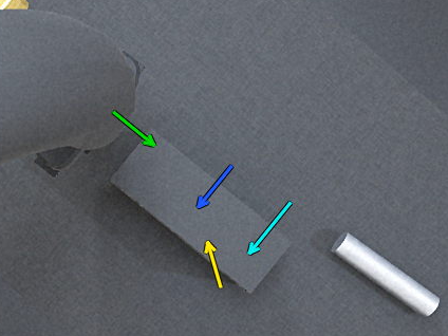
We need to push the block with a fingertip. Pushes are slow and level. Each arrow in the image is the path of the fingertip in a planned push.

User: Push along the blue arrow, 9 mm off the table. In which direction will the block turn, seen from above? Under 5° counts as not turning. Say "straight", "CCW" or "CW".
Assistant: straight
